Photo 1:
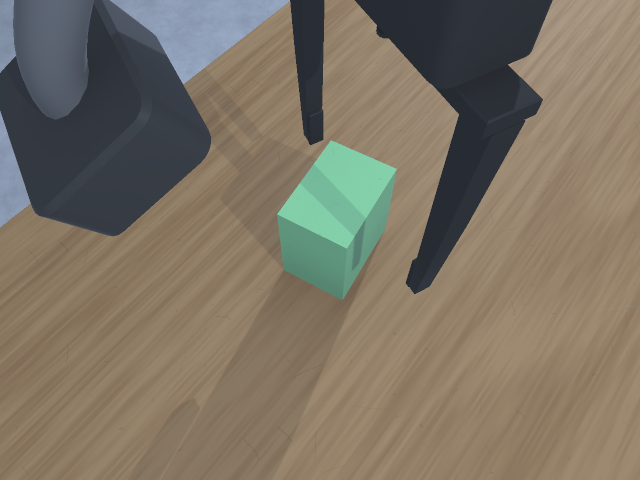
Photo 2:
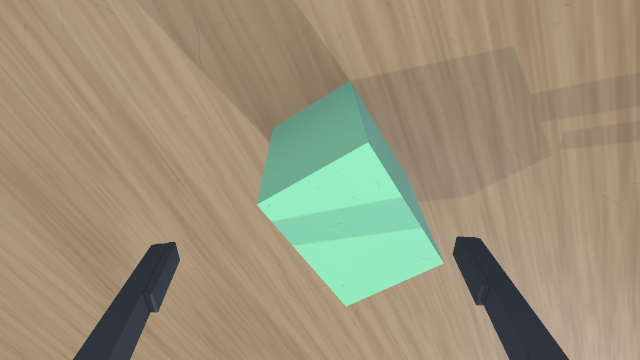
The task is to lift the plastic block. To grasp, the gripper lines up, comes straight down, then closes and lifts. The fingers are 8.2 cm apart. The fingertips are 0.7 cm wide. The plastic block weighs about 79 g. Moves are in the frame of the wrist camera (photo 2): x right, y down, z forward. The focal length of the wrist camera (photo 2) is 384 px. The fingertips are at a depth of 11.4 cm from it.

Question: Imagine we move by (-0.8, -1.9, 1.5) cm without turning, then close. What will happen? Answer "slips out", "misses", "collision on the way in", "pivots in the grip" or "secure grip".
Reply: secure grip

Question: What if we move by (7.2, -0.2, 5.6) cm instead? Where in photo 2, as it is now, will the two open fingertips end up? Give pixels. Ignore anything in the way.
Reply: (387, 223) and (571, 220)

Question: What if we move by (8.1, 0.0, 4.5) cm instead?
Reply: (414, 230) and (611, 226)

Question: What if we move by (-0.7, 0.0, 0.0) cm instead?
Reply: (155, 250) and (431, 244)

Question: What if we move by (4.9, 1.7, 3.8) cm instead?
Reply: (337, 275) and (543, 271)

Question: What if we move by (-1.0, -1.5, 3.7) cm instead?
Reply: (187, 196) and (395, 192)

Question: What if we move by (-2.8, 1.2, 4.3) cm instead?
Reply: (147, 260) and (348, 256)
